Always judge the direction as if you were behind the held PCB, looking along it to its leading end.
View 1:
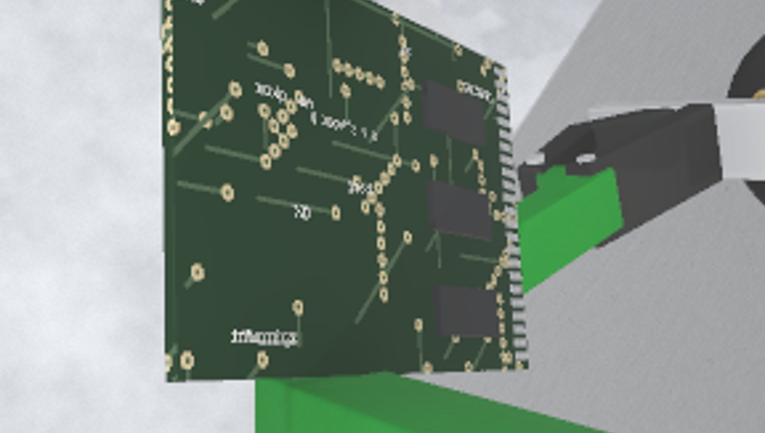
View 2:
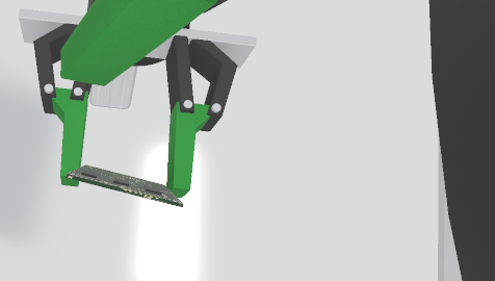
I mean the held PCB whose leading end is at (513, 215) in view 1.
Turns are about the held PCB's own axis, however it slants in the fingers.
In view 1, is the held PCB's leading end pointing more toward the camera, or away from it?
away

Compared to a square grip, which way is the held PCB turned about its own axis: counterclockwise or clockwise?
counterclockwise
